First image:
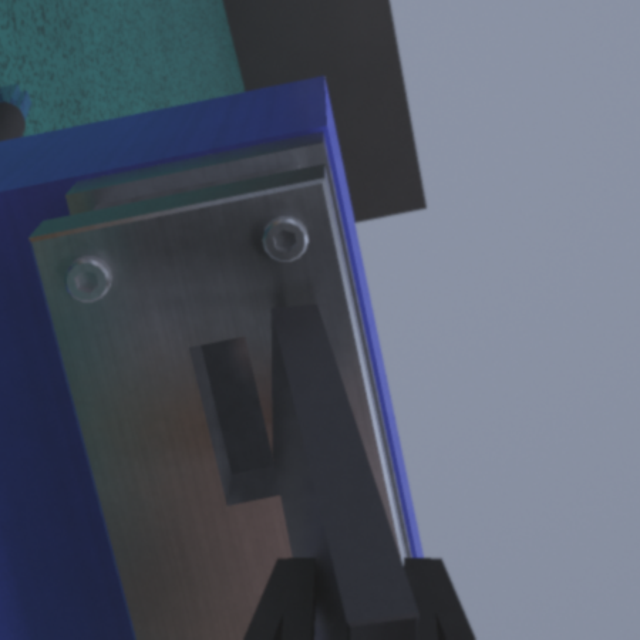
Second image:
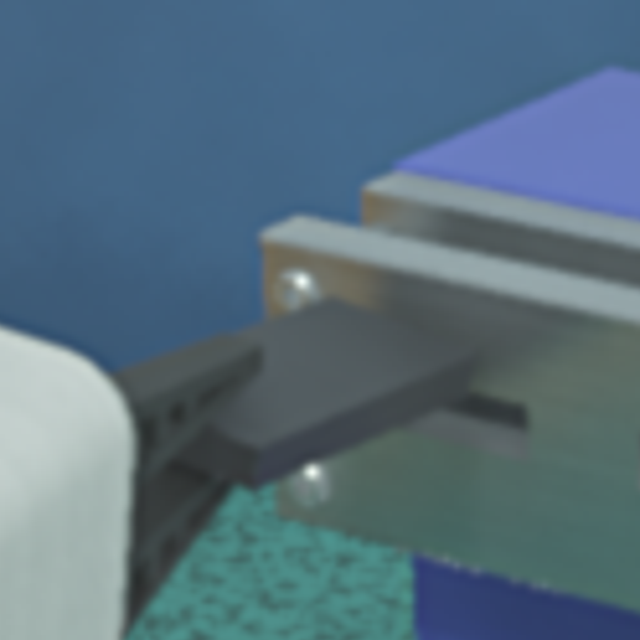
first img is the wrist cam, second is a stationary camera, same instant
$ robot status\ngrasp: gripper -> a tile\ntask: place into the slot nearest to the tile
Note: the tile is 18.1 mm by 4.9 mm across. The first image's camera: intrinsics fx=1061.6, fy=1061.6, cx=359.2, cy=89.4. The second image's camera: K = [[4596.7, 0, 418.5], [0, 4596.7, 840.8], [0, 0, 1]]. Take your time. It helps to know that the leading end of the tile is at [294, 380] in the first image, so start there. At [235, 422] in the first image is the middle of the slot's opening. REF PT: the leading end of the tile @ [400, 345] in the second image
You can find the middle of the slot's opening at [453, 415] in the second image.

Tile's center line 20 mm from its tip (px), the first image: [324, 499]
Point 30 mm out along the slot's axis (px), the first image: [209, 593]
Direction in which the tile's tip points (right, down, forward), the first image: [-0.19, -0.29, 0.94]
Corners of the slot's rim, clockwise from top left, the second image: [379, 369], [527, 405], [529, 461], [381, 425]
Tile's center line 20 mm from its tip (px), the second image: [304, 385]
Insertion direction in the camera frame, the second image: [0.61, -0.38, 0.70]
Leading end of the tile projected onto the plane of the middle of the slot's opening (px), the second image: [415, 338]
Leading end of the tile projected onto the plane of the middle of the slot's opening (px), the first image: [294, 370]
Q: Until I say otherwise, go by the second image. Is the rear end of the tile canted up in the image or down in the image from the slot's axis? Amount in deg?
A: 2 deg up
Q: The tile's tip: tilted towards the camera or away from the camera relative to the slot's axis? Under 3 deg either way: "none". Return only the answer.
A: Away
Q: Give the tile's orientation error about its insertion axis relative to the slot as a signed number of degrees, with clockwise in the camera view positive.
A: 11°
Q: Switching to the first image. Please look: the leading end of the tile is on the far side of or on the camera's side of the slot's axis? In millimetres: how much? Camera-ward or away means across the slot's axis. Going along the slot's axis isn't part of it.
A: 6.8 mm to the camera's side
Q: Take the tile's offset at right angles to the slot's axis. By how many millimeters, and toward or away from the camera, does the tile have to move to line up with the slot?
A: 6.8 mm away from the camera.
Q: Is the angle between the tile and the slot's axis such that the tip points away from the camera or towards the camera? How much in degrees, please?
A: 6 deg towards
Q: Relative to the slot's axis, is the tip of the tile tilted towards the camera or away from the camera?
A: Towards
